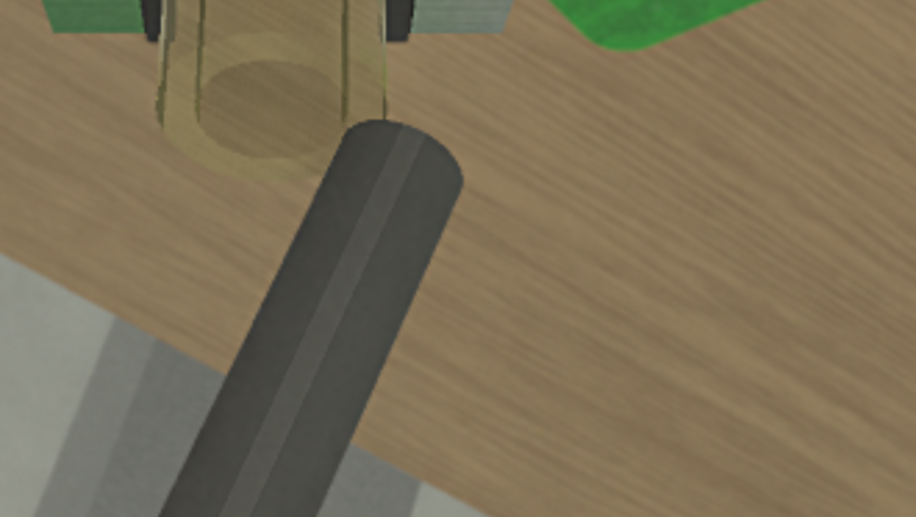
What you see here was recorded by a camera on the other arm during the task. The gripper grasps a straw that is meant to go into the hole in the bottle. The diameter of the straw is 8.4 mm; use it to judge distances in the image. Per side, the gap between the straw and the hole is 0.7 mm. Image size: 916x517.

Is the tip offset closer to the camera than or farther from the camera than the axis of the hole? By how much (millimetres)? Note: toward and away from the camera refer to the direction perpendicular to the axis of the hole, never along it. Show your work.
Tip at (401, 164), hole at (271, 111)
Gap along the axis ≈ 1.6 mm
Pushed straight in, it lands at (401, 144)
Its miss has a component of 33.4 px farther from the camera
Scale that way ≈ 9.93 px/mm
Offset = 33.4 / 9.93 = 3.4 mm
Answer: Farther, 3.4 mm
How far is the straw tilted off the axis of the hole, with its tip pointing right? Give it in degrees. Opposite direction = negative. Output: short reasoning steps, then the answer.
Tip at (401, 164)
20 mm back along its center line: (284, 417)
If it were straight, that would be at (406, 436)
The difference has a component of 121.8 px left
At about 16.88 px/mm, that's 121.8 / 16.88 = 7.2 mm
Its back end leans asin(7.2 / 20) = 21° that way, so its tip points right
Answer: 21
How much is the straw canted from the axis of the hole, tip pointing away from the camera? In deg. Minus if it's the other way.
0
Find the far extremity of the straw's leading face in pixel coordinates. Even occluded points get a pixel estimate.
(399, 203)
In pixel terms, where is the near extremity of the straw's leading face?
(404, 123)
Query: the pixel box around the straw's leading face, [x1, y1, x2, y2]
[341, 119, 463, 207]
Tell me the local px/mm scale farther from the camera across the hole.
10.2
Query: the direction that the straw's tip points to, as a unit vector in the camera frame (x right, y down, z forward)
[0.38, -0.82, 0.44]
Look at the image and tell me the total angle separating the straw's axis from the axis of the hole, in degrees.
21°
